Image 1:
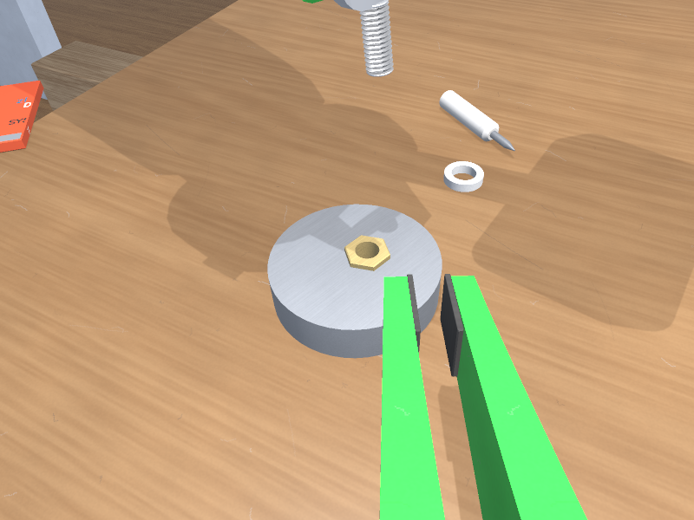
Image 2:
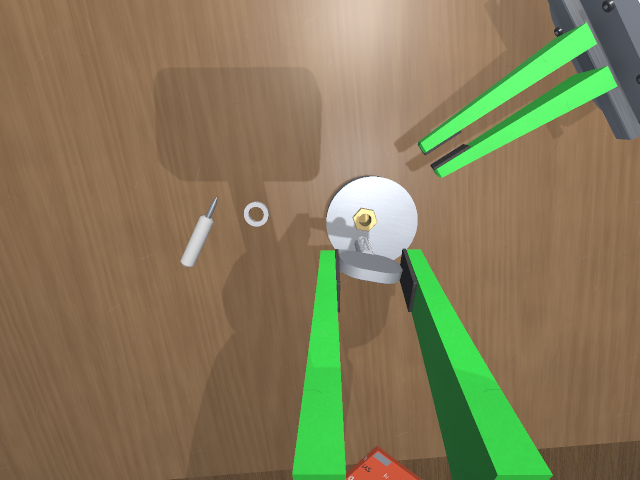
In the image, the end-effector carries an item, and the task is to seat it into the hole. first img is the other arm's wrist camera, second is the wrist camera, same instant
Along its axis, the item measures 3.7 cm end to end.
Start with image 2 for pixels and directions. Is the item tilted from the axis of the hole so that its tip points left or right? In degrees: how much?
Left, 1°

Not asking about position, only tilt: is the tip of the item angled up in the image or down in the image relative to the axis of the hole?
Up

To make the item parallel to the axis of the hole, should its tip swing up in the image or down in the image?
Down

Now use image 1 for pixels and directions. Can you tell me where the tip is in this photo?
(379, 71)

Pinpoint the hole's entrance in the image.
(367, 249)

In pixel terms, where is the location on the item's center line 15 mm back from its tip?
(374, 16)

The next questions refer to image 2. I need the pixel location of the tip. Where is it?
(362, 243)

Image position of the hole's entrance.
(365, 220)

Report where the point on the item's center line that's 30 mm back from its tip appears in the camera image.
(370, 268)

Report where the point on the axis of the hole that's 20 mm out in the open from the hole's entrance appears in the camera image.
(368, 225)

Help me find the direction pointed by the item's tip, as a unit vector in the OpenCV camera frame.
[0.01, -0.33, 0.94]

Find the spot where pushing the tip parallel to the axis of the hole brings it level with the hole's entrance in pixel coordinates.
(352, 220)

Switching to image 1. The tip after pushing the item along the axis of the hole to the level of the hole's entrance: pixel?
(379, 235)
